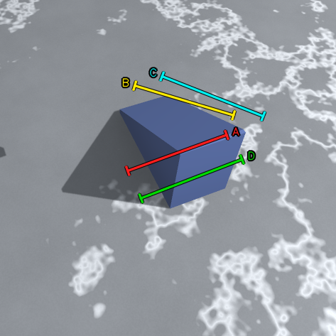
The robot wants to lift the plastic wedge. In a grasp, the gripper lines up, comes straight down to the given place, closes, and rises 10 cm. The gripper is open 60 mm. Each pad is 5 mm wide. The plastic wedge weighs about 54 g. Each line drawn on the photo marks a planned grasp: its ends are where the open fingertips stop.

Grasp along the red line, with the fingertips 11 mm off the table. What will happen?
It's held firmly, and lifts cleanly.
